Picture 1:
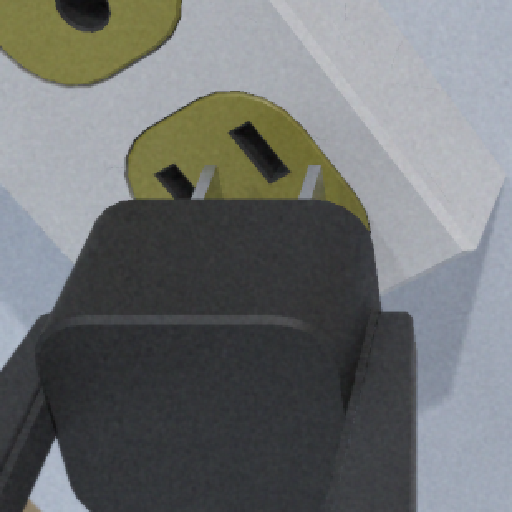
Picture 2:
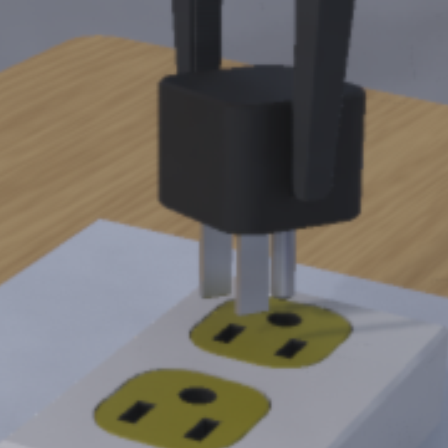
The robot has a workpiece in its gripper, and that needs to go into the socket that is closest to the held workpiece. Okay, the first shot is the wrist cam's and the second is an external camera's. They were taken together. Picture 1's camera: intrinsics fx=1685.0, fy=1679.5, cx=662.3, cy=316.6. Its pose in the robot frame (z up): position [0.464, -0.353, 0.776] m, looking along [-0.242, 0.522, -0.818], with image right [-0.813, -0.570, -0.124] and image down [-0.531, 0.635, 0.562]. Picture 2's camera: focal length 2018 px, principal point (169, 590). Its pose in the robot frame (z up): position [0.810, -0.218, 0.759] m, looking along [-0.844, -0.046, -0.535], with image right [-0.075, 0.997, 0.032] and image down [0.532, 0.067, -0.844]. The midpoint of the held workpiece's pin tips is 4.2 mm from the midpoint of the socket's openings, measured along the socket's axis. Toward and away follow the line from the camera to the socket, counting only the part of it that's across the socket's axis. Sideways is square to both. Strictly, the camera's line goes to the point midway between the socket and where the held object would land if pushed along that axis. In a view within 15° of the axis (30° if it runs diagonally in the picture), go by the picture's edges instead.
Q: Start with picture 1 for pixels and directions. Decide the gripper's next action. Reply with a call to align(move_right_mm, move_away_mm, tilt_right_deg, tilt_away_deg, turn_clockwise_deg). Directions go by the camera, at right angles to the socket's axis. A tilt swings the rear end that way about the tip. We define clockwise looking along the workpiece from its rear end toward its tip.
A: align(-3.6, 3.2, -7, 2, -32)
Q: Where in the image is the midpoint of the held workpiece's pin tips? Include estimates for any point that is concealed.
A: (273, 219)
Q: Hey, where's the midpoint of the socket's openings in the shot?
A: (247, 204)
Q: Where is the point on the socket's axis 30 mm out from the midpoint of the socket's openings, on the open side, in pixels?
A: (161, 338)
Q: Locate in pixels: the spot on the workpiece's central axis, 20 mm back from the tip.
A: (241, 315)
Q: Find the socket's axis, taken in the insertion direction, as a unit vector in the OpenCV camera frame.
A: [0.12, -0.56, 0.82]
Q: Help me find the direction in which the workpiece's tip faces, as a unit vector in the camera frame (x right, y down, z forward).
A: [0.00, -0.60, 0.80]
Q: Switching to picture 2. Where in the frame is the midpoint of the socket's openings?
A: (271, 330)
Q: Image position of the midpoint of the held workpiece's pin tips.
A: (256, 301)
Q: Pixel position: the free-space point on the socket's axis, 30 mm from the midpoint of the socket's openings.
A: (281, 178)
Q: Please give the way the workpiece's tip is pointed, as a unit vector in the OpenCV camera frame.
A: [0.00, 0.91, 0.42]
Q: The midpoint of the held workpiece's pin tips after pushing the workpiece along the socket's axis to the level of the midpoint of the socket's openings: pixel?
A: (255, 321)
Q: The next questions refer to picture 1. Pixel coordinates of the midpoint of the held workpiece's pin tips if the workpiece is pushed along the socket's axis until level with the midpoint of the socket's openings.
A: (283, 202)
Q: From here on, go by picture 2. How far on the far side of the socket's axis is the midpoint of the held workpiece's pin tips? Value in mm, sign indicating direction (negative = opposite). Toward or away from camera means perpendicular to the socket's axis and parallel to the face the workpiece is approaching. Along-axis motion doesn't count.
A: 3.6
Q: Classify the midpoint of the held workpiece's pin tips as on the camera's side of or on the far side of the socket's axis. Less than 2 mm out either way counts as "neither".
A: far side
